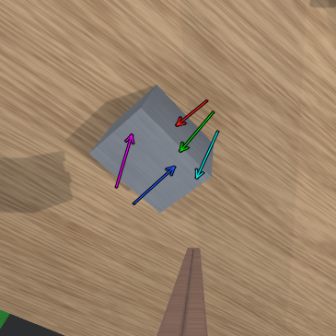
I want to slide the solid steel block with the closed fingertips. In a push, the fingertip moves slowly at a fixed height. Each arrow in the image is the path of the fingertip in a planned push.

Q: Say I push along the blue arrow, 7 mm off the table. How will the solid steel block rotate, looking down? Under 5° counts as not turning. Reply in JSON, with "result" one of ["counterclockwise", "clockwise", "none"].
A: {"result": "counterclockwise"}
